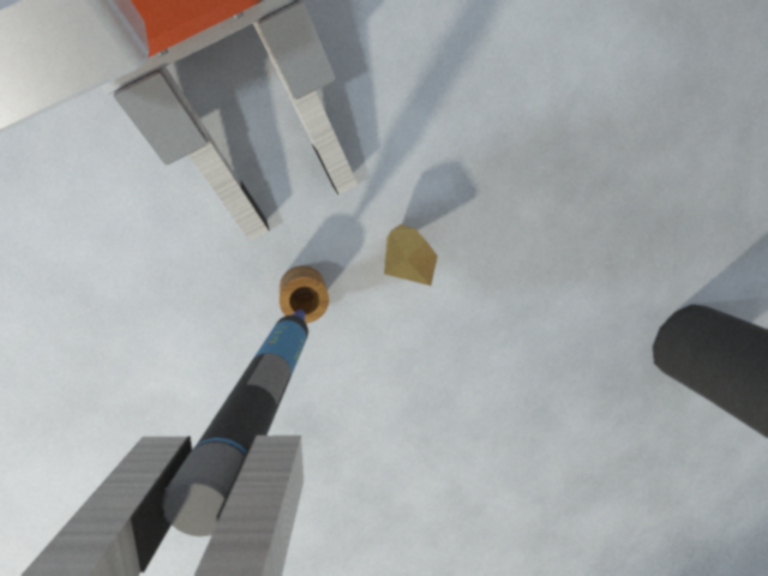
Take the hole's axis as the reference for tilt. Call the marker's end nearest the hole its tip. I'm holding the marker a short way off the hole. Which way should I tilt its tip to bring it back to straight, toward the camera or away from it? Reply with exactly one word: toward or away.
toward
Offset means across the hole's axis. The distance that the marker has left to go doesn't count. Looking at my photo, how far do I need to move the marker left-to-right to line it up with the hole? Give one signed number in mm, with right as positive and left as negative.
+2 mm
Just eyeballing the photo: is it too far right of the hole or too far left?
It's too far left.
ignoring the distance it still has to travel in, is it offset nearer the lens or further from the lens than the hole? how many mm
further from the lens, 2 mm
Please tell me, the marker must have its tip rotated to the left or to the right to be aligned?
To the left.
